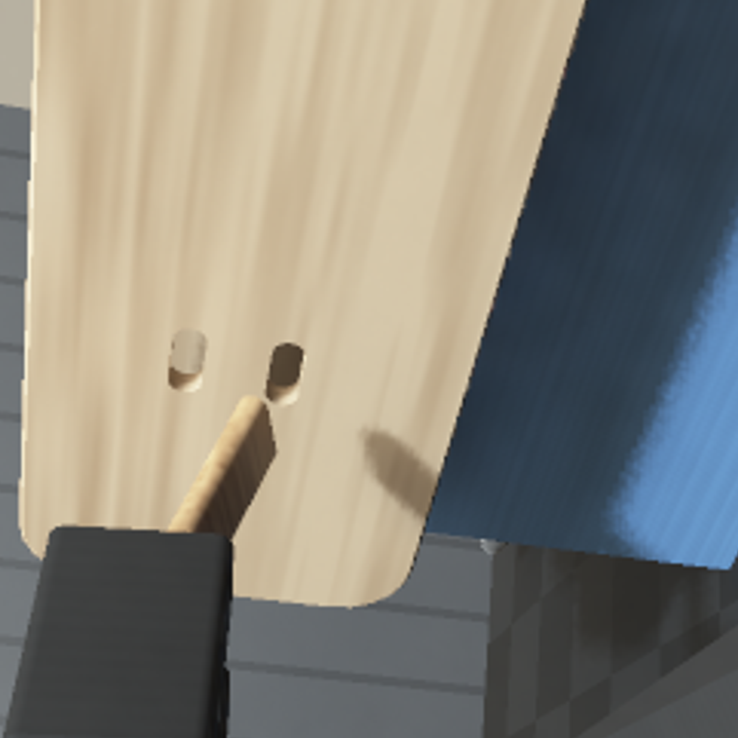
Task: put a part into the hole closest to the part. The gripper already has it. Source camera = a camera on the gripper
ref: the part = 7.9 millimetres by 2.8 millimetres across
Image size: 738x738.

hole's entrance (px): [285, 374]
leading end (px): [258, 428]
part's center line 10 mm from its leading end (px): [218, 502]
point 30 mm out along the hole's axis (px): [265, 621]
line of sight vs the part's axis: 48°
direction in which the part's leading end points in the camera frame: [0.26, -0.63, 0.73]
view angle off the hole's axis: 43°
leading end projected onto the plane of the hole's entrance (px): [264, 370]
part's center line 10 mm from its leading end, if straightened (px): [250, 507]
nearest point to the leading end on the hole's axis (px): [280, 432]

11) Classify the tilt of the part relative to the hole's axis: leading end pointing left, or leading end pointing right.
right

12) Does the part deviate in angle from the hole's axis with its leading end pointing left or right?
right

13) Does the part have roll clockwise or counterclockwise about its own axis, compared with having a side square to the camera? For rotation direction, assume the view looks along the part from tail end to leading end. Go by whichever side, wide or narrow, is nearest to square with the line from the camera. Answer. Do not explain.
counterclockwise

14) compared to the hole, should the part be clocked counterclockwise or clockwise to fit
clockwise

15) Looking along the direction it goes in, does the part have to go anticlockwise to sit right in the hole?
No

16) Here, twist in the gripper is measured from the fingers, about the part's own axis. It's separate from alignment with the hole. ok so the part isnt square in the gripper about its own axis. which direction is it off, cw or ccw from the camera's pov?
ccw

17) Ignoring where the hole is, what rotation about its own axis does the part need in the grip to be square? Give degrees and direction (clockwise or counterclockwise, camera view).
11° clockwise
